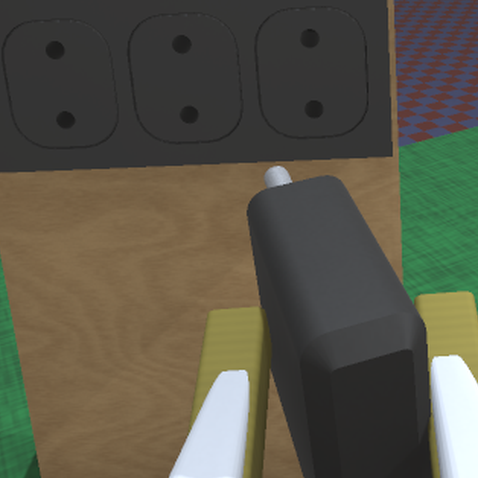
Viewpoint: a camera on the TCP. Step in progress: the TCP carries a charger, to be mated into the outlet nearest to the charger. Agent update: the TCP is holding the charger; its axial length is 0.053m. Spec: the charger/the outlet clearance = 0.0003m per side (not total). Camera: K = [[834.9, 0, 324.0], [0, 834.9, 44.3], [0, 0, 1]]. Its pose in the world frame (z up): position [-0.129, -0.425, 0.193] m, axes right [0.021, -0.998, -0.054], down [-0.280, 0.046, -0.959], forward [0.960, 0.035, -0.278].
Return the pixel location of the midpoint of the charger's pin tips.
[281, 221]
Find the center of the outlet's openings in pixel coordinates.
[311, 74]
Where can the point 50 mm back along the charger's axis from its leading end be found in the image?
[372, 440]
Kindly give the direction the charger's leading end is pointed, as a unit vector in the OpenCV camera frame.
[-0.27, -0.36, 0.89]
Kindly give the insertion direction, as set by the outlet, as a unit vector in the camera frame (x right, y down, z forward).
[0.02, -0.28, 0.96]
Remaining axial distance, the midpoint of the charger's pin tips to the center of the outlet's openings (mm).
68.2 mm
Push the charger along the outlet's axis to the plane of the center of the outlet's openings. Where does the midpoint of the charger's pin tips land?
[300, 92]
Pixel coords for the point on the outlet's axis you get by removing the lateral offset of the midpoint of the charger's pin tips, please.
[298, 195]
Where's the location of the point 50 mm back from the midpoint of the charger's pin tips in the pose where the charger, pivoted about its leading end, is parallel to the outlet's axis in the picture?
[252, 422]
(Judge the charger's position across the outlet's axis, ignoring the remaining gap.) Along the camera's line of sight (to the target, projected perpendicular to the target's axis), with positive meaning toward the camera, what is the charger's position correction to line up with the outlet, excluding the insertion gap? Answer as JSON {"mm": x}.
{"mm": 5.4}
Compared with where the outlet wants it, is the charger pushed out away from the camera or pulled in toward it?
Pushed out
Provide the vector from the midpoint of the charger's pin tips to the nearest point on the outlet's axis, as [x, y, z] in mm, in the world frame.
[0.0, -3.3, 4.9]
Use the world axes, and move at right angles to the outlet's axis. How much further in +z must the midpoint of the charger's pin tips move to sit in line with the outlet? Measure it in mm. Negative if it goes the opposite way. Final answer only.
4.9
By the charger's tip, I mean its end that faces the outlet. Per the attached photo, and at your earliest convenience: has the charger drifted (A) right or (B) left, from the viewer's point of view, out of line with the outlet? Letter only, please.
B
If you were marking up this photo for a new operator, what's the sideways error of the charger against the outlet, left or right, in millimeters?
Left, 2.3 mm
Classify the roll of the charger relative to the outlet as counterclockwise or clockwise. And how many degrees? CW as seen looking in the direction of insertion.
Counterclockwise, 3°
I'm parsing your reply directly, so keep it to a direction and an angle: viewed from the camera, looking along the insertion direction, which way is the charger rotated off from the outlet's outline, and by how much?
counterclockwise 3°
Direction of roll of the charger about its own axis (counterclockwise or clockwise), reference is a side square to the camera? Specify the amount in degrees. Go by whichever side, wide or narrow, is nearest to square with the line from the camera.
Clockwise, 12°
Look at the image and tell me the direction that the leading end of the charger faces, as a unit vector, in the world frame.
[0.95, 0.29, 0.11]
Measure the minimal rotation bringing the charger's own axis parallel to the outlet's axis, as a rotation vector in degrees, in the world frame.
[0, 6, -17]
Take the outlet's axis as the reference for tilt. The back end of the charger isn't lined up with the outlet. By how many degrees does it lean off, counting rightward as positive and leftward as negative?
+18°
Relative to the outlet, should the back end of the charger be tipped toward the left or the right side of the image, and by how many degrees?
Toward the left side, 18 degrees
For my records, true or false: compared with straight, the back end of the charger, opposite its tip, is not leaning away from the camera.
False
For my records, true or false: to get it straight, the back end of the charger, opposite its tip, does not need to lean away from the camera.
True
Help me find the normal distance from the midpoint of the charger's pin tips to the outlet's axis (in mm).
5.9 mm
